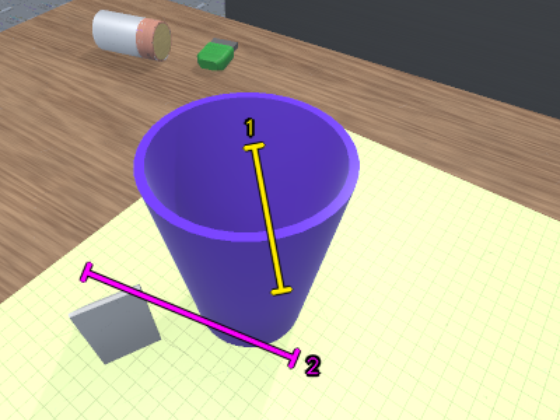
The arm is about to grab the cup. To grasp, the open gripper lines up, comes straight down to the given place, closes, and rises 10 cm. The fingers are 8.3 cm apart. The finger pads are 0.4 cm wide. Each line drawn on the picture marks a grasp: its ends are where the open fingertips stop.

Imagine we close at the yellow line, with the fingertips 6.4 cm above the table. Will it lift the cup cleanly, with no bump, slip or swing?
No.
